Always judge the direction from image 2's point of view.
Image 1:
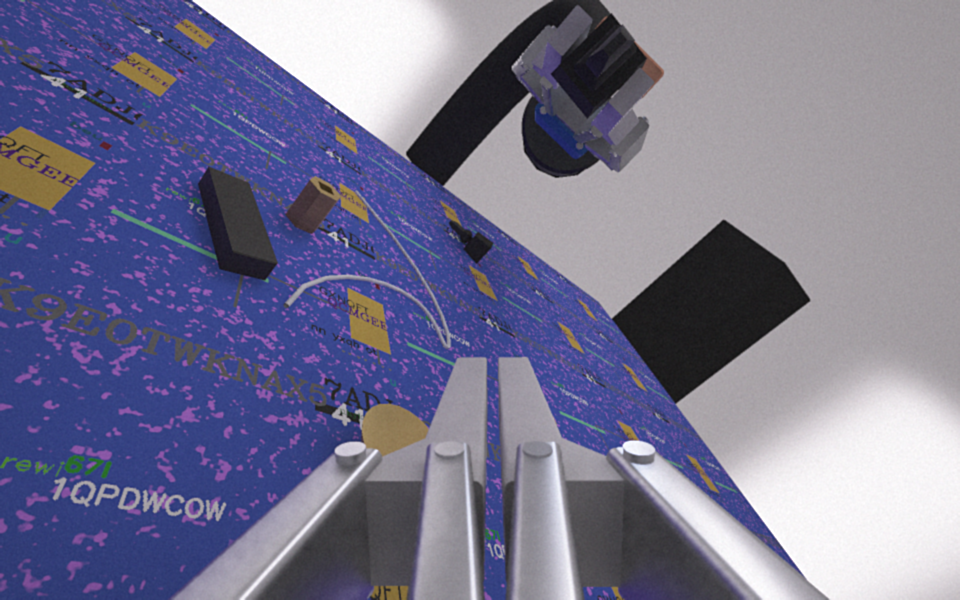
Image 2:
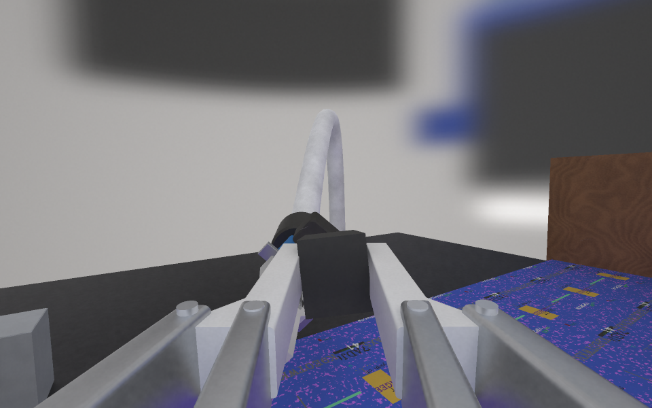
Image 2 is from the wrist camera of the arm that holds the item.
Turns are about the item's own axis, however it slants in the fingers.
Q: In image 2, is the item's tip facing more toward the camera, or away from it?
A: away

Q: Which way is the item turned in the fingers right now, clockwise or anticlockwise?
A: anticlockwise
